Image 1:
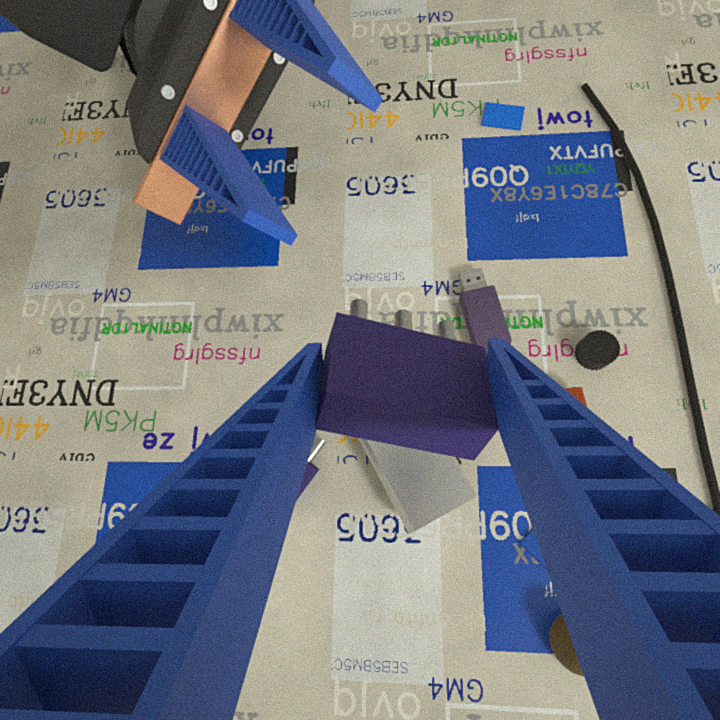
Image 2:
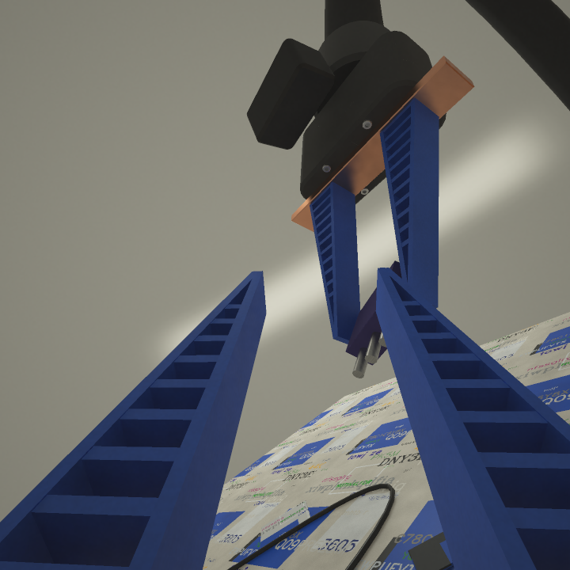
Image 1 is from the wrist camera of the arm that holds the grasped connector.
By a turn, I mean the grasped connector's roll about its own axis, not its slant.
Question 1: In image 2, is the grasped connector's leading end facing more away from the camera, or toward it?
Toward
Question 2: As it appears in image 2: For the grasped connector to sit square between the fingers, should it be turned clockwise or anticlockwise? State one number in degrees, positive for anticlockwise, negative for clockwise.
-19
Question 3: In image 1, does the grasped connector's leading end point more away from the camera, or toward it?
Away
